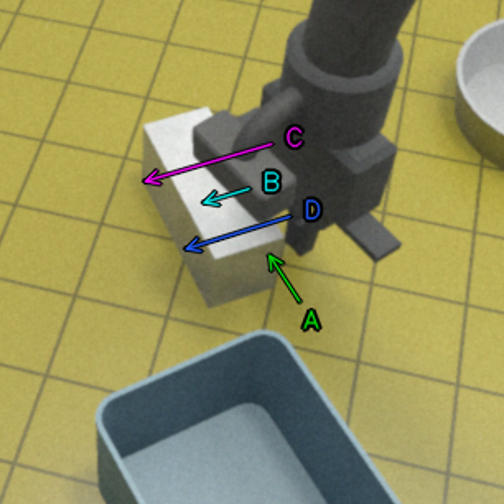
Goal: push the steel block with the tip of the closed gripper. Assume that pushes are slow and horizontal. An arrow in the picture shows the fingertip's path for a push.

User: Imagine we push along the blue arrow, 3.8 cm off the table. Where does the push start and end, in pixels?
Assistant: From (290, 216) to (186, 248)

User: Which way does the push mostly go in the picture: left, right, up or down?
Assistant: left

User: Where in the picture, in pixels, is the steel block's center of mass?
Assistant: (208, 206)

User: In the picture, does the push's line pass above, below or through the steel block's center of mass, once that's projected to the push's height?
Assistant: Below it

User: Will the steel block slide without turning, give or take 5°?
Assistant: No.
